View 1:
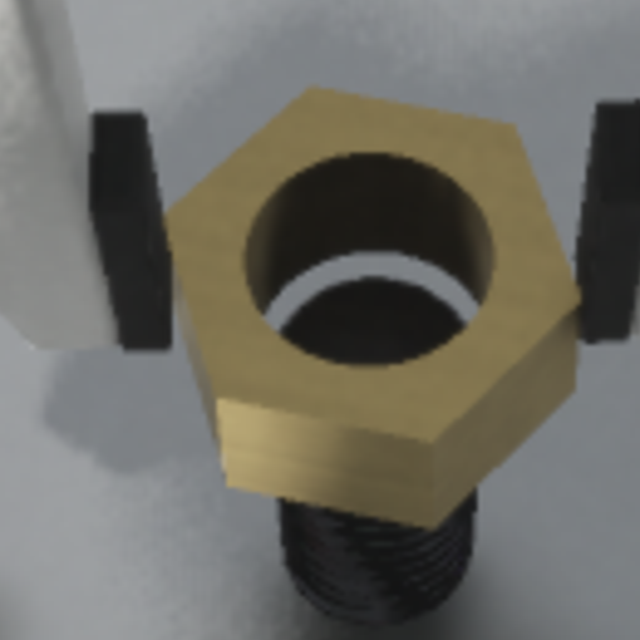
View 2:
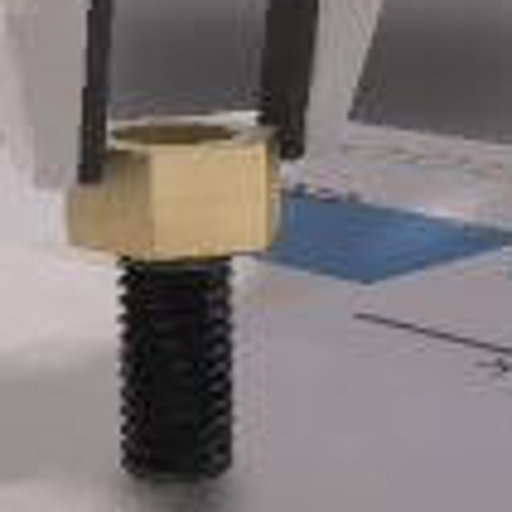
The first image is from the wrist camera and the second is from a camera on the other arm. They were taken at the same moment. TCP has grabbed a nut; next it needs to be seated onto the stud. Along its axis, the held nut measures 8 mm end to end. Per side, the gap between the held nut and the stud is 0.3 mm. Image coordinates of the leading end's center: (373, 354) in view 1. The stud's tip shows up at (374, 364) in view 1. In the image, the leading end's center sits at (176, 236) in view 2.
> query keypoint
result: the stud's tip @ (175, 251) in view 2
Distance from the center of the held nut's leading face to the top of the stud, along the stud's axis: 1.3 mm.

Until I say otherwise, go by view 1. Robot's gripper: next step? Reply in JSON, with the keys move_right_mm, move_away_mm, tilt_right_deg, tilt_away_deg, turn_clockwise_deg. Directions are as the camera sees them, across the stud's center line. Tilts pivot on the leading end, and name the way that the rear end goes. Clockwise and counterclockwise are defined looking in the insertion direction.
{"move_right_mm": 0.0, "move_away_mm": 0.2, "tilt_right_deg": 1, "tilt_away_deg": 0, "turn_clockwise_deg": 0}
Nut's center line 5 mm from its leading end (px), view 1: (371, 298)
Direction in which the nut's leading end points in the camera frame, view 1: [0.02, 0.53, 0.85]
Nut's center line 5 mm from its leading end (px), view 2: (175, 176)
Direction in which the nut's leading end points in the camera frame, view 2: [0.00, 0.96, 0.29]
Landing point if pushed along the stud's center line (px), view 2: (176, 251)
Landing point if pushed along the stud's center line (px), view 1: (373, 367)
